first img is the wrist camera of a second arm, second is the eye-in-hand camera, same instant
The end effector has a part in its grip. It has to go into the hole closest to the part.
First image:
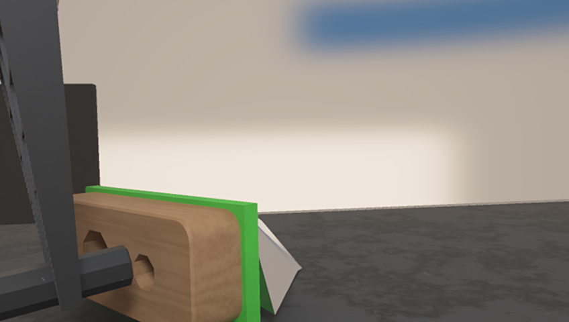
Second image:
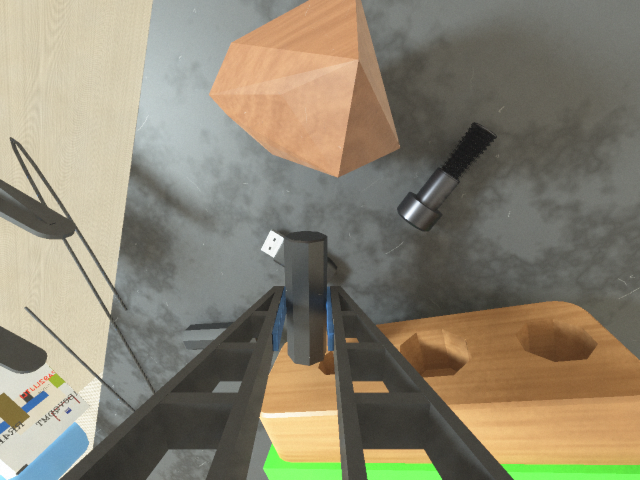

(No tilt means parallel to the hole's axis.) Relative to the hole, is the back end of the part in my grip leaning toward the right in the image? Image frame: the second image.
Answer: Yes
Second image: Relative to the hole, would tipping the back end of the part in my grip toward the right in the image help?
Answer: No
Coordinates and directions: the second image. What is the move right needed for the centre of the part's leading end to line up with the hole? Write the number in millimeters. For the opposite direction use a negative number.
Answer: 10.8
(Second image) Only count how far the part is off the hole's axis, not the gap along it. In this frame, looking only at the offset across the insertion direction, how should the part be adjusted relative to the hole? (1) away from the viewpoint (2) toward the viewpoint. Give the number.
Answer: 1
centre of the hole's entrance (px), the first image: (143, 272)
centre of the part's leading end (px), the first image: (128, 264)
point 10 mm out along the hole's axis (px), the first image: (123, 277)
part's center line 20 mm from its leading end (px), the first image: (77, 277)
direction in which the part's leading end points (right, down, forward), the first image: [0.84, -0.14, 0.53]
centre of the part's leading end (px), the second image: (307, 353)
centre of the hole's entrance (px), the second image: (335, 361)
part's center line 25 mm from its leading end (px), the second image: (306, 303)
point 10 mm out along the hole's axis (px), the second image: (329, 344)
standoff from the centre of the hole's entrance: 12.5 mm
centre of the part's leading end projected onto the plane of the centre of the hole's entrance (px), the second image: (316, 375)
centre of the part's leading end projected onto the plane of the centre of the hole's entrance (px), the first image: (153, 258)
